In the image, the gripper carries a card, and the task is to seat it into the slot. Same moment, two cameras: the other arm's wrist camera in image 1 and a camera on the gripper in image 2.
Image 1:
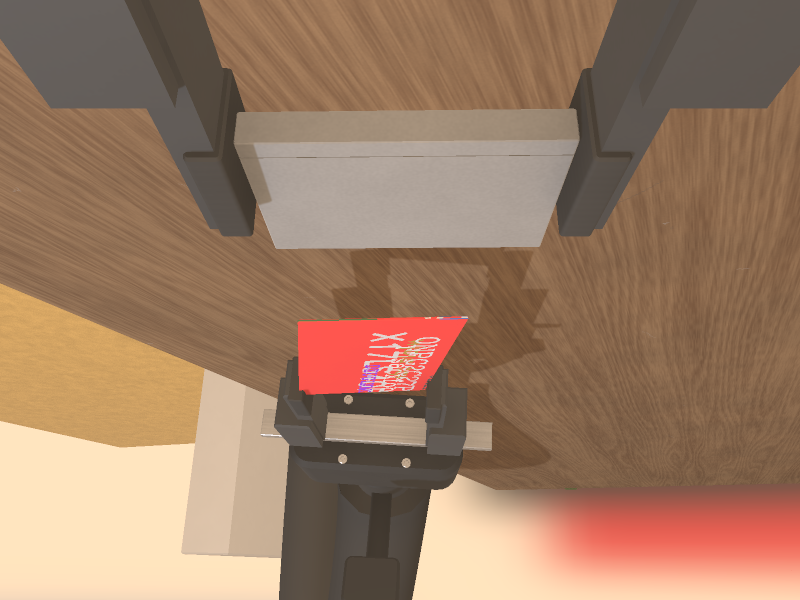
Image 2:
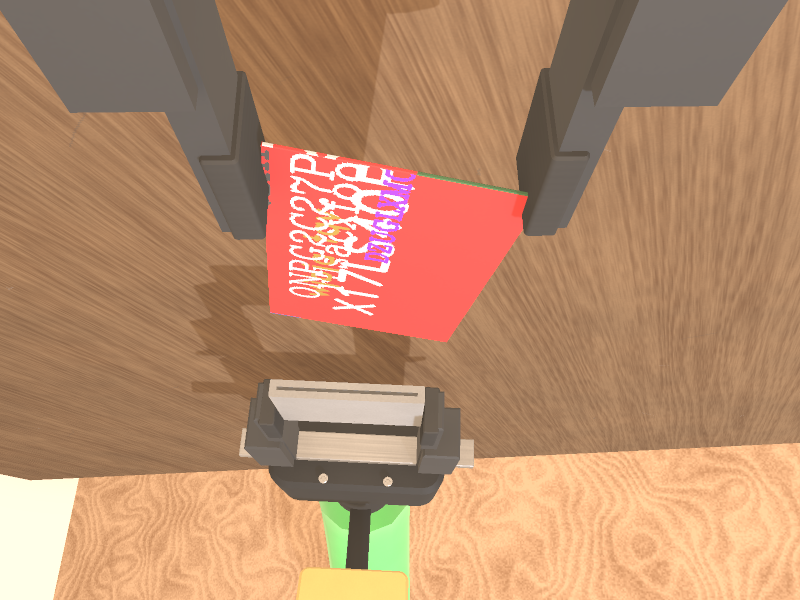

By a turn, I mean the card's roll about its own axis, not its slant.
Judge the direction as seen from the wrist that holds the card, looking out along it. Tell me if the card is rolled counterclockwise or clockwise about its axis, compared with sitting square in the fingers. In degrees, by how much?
Clockwise, 8 degrees
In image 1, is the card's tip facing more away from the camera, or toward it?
Toward
